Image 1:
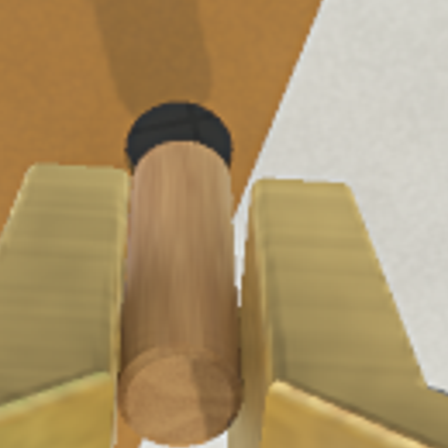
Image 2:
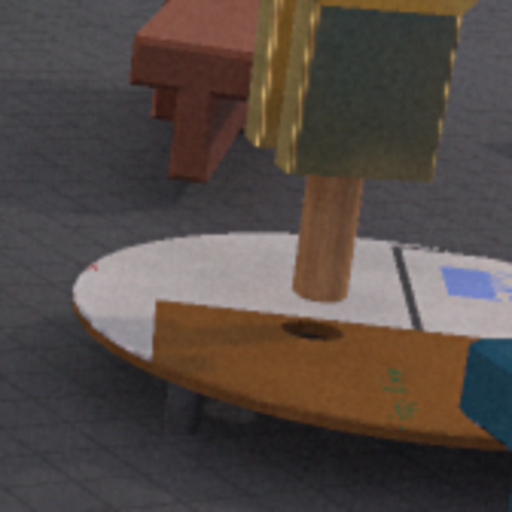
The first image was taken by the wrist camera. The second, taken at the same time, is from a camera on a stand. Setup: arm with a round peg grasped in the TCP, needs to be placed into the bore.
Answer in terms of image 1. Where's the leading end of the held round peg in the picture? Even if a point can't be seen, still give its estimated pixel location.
(181, 182)

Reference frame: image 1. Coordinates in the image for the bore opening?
(179, 151)

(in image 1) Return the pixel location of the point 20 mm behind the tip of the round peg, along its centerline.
(180, 310)

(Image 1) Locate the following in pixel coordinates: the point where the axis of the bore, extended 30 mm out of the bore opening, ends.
(176, 344)

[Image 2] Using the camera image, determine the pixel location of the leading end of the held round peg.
(319, 295)

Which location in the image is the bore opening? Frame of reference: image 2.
(312, 330)

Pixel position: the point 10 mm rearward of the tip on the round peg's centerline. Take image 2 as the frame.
(328, 228)

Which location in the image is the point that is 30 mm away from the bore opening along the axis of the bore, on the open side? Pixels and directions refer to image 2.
(341, 126)

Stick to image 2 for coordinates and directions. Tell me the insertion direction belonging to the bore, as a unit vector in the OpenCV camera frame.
[-0.13, 0.94, 0.31]

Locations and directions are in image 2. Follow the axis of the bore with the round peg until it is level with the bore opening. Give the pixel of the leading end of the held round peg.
(314, 330)

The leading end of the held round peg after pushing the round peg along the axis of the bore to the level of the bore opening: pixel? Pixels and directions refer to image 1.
(182, 155)

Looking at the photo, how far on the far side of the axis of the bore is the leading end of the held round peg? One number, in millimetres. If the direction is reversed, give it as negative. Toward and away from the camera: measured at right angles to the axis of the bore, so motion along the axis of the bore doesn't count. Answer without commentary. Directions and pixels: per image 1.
+0.4

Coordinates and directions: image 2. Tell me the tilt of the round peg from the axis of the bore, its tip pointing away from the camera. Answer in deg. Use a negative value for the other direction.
0.0
